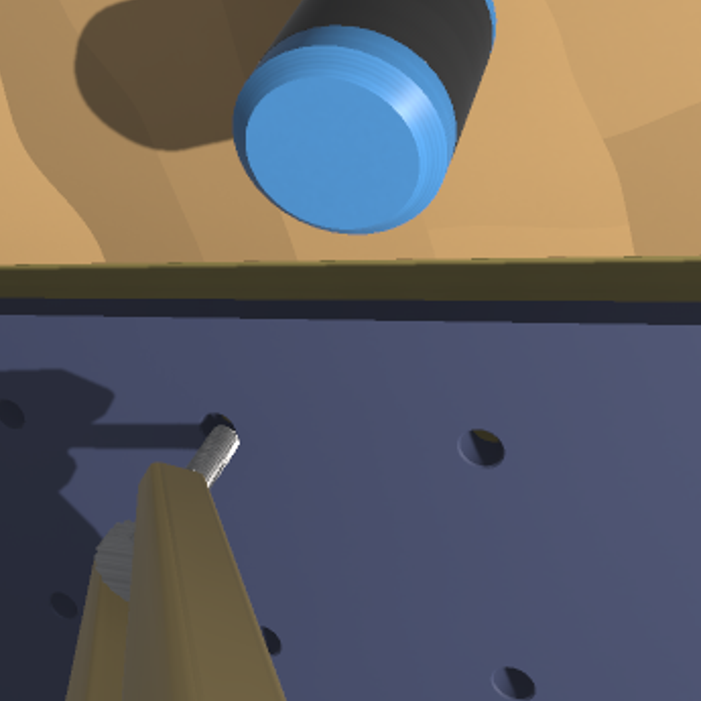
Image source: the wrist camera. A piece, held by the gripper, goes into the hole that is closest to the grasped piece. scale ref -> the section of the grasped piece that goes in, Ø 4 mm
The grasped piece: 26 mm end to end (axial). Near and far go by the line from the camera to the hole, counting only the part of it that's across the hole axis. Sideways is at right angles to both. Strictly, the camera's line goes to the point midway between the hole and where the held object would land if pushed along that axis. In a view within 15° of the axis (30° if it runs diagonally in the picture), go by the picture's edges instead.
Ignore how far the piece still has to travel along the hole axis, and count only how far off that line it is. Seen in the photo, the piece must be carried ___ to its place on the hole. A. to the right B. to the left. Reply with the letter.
B

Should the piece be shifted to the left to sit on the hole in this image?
Yes
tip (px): (225, 437)
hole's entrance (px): (217, 430)
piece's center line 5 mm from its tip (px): (210, 460)
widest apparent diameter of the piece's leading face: 31 px
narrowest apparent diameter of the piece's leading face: 22 px
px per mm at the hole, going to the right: 7.8
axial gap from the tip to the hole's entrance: 0.2 mm
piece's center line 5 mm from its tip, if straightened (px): (209, 458)
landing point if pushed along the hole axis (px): (226, 436)
